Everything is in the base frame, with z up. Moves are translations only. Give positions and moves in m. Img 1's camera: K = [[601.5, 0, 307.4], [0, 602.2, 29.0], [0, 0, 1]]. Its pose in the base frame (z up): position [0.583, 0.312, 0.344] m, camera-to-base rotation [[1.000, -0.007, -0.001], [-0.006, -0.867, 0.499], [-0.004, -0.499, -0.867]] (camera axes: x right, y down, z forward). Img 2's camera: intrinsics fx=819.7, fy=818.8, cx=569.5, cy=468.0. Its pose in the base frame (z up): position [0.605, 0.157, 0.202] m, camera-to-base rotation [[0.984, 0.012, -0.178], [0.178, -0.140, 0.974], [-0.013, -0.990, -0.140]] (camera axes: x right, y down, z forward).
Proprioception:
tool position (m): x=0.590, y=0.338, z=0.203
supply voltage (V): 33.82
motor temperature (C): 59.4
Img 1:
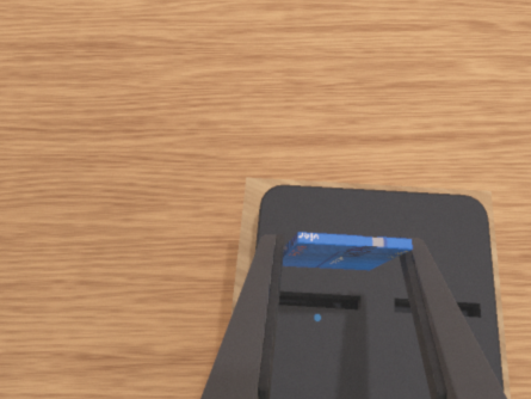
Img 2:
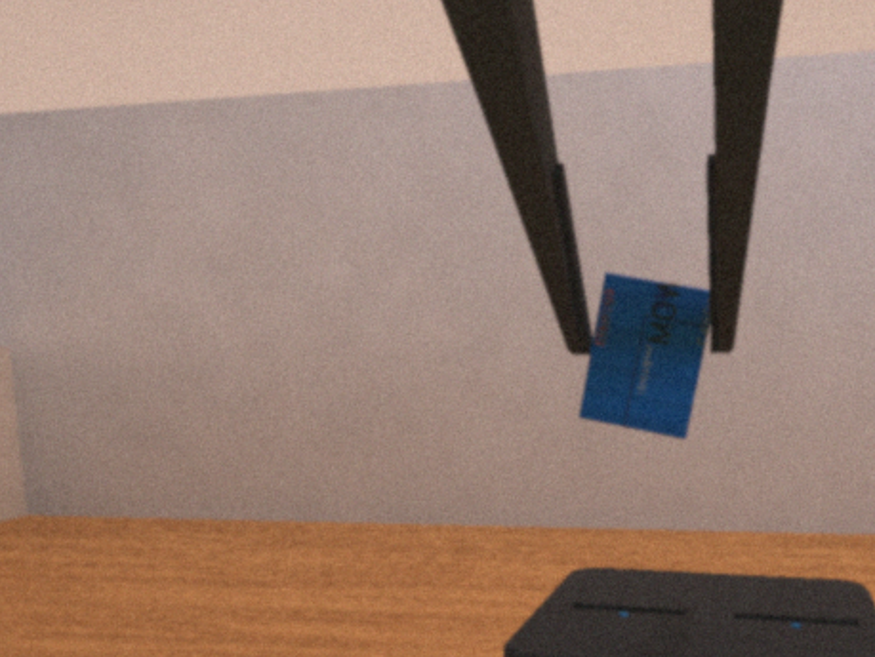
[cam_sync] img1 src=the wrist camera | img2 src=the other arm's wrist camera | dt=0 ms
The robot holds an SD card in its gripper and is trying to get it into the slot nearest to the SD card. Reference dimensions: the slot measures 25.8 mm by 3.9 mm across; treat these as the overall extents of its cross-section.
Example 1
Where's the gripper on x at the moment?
0.590
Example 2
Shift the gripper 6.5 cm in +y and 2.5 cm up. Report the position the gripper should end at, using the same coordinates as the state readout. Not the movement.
x=0.590, y=0.403, z=0.228
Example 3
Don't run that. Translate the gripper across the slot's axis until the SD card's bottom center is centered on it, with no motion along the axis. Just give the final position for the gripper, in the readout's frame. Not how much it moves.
x=0.589, y=0.334, z=0.203
